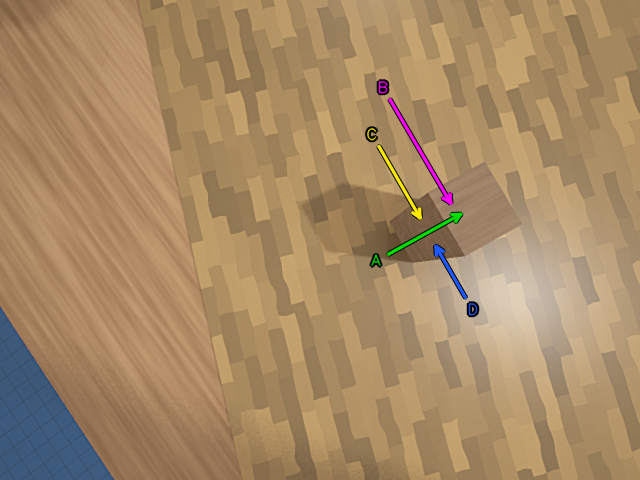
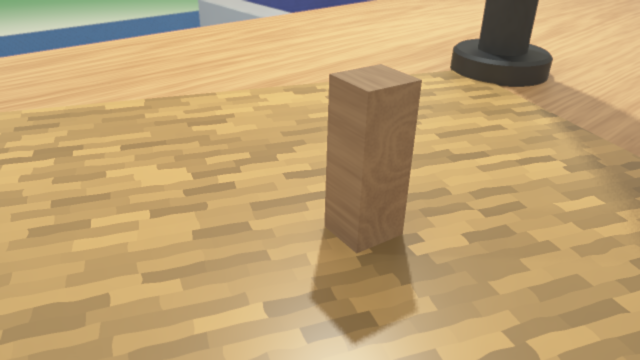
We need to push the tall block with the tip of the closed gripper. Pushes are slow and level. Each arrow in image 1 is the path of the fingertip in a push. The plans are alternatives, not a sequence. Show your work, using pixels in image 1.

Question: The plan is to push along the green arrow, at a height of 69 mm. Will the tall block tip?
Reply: Center of mass: (441, 222)
Path: (388, 254) to (460, 214)
The push is 69 mm up, and the edge of the base is 13 mm past the center of mass.
Tipping takes table friction over about 0.2, and most tables have more.
Answer: Yes.

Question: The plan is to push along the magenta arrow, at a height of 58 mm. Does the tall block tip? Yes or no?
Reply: Center of mass: (441, 222)
Path: (390, 99) to (450, 202)
The push is 58 mm up, and the edge of the base is 14 mm past the center of mass.
Tipping takes table friction over about 0.2, and most tables have more.
Answer: Yes
